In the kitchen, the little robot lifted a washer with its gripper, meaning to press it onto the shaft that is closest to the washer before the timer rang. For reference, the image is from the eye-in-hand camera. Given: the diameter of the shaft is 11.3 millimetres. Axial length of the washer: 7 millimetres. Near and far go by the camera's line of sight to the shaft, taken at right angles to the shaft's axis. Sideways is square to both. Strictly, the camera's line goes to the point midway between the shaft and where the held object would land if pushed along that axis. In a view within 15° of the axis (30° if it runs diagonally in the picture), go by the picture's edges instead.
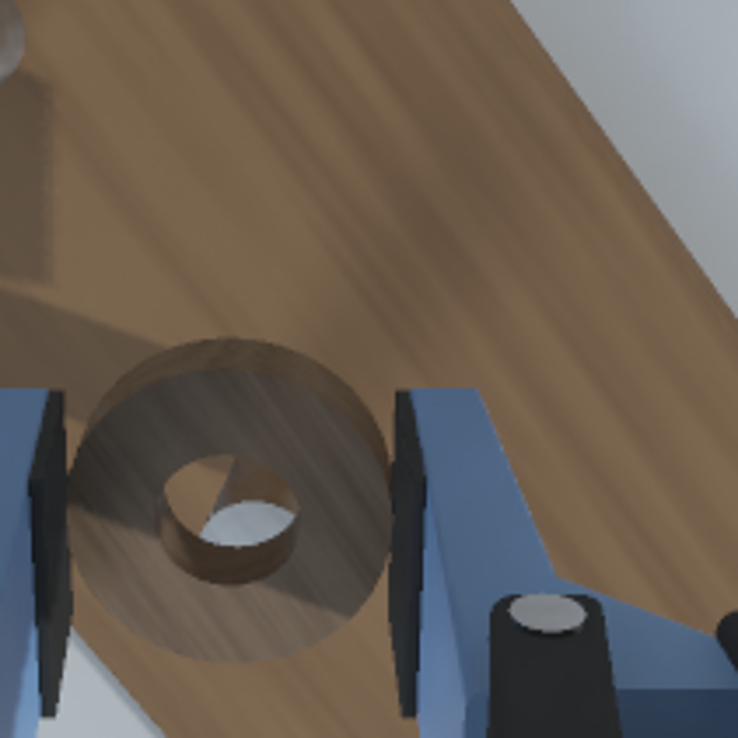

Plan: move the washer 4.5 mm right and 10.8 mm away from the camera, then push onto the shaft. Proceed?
No. Swing the washer's tail end 6.6° left and 4.7° away from the camera, pivoting on its leading end. Then make that move, and slide it straight on.
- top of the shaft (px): (259, 557)
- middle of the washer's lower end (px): (234, 484)
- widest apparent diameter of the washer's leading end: 317 px
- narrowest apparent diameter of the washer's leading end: 283 px
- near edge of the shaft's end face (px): (280, 507)
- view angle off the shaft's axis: 32.1°
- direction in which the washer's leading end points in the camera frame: [0.07, -0.42, 0.90]

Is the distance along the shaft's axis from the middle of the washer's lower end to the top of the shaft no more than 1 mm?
no
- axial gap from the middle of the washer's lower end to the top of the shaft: 8.3 mm
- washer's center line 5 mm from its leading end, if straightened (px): (221, 512)
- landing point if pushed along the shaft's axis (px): (253, 440)
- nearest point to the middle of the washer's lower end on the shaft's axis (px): (240, 604)
